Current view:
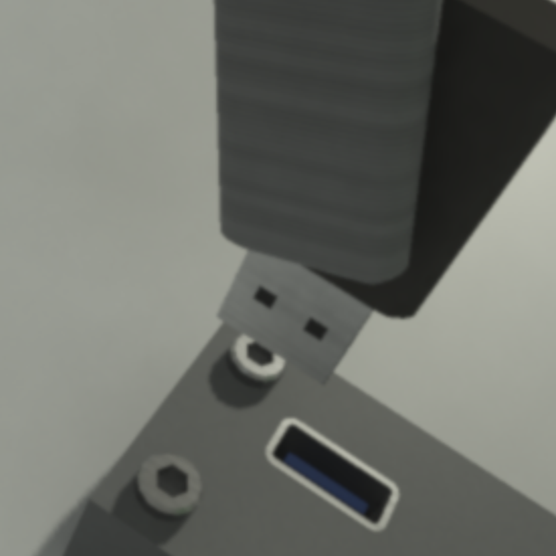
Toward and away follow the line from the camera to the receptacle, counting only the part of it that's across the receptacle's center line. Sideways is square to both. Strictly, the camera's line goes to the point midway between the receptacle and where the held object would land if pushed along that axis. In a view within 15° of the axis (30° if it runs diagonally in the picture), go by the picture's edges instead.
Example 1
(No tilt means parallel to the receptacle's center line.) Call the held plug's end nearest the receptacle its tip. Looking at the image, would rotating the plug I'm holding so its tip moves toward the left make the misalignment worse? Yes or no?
No
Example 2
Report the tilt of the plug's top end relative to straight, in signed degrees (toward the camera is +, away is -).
-2°
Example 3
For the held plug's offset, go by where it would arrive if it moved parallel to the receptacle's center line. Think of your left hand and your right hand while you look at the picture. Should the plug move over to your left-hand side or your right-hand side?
It should move over to the right-hand side.
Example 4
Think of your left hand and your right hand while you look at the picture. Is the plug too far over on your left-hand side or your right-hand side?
It's too far over on the left-hand side.
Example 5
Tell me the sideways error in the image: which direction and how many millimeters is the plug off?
Left, 12.0 mm
